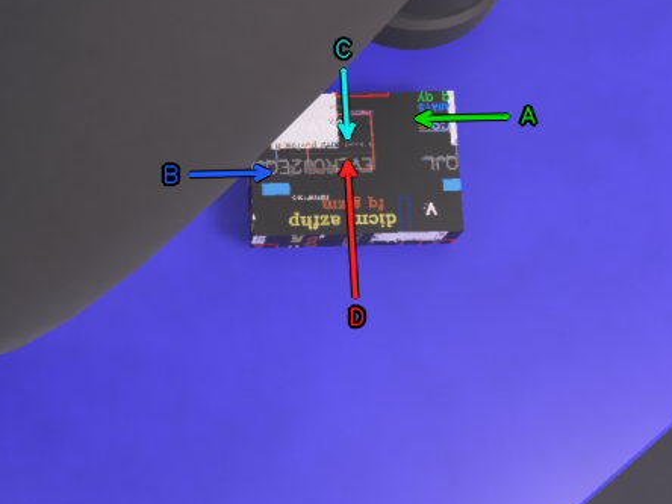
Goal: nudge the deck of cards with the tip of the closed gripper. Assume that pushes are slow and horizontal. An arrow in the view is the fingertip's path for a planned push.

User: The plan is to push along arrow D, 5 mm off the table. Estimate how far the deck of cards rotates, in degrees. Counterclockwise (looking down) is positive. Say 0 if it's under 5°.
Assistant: 0
